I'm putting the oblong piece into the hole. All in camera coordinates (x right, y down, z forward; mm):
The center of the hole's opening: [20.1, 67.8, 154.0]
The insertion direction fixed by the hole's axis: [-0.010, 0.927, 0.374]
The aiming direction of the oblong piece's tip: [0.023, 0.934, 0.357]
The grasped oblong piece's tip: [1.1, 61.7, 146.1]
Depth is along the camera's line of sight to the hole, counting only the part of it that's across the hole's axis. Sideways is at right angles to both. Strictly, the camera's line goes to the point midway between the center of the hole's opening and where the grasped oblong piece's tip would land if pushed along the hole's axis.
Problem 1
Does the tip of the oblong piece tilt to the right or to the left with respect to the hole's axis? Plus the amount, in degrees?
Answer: right, 2°
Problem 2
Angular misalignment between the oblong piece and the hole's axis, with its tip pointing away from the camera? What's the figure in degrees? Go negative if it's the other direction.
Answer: -1
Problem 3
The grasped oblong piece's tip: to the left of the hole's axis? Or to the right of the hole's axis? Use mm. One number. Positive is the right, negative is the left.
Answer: -18.5
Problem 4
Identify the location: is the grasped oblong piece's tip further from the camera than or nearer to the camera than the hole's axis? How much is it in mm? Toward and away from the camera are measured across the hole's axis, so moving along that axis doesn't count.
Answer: nearer, 6.9 mm
